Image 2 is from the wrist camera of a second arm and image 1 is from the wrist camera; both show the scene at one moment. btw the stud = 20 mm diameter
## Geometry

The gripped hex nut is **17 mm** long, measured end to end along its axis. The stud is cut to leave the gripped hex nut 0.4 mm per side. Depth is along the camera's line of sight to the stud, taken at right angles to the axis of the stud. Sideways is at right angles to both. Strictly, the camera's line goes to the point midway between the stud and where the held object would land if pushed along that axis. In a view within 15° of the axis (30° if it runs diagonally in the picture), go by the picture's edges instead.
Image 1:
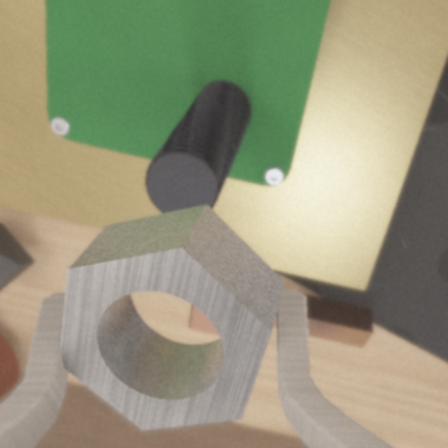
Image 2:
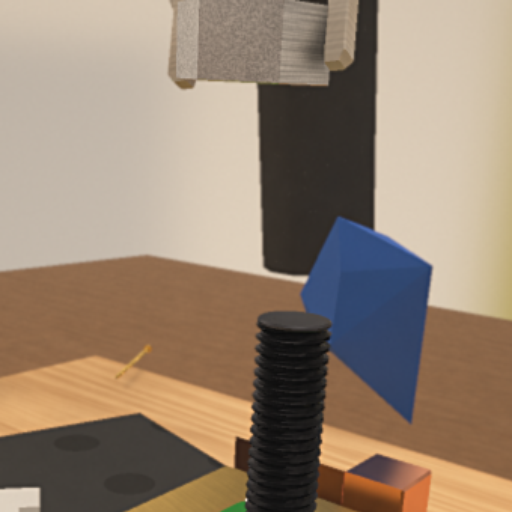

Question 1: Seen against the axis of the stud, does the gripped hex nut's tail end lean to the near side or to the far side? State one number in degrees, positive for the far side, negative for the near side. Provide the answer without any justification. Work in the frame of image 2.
-4

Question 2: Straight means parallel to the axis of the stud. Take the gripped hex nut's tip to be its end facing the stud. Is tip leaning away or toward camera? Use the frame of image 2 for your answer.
away

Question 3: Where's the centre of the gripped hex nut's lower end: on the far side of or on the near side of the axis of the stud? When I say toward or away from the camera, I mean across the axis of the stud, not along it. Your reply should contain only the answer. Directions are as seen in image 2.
Far side

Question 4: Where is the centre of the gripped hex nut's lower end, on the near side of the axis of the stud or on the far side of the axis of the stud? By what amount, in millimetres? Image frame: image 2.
1.6 mm to the far side

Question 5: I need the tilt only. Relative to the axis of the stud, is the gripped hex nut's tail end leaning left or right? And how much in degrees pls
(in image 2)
0°
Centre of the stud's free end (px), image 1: (181, 188)
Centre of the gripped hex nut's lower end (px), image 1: (186, 296)
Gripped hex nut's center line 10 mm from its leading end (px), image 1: (171, 325)
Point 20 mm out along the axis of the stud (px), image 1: (162, 223)
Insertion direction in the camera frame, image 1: [0.12, -0.60, 0.79]
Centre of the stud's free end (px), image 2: (294, 318)
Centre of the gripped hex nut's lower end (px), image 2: (250, 82)
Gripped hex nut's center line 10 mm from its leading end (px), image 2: (253, 37)
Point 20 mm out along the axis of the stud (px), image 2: (300, 239)
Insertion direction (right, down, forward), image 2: [-0.05, 0.96, 0.29]
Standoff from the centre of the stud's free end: 56.4 mm
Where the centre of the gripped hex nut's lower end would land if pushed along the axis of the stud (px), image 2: (238, 313)
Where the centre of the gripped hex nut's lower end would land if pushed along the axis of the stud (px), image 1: (234, 174)

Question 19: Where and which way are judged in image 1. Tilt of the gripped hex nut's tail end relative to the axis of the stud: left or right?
Left
